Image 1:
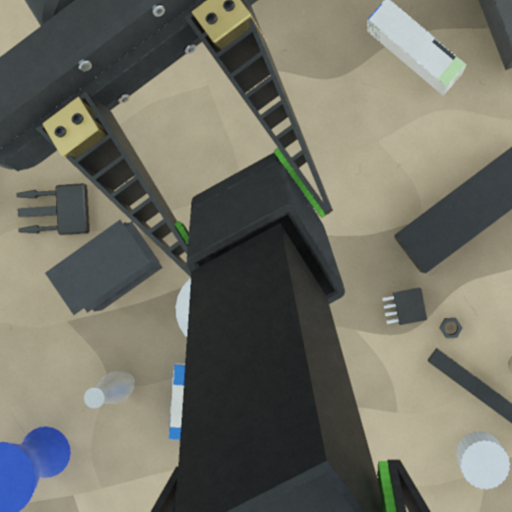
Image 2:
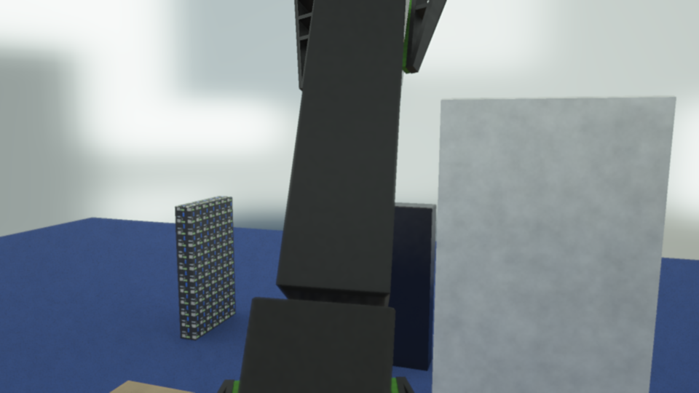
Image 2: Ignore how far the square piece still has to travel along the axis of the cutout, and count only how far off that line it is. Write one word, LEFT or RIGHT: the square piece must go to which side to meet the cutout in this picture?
LEFT
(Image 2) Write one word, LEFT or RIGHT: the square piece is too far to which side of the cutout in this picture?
RIGHT
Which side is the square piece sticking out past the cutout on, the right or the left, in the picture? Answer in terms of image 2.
right
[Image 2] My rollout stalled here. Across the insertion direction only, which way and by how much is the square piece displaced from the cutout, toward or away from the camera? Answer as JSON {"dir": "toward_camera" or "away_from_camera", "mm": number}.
{"dir": "toward_camera", "mm": 1.5}
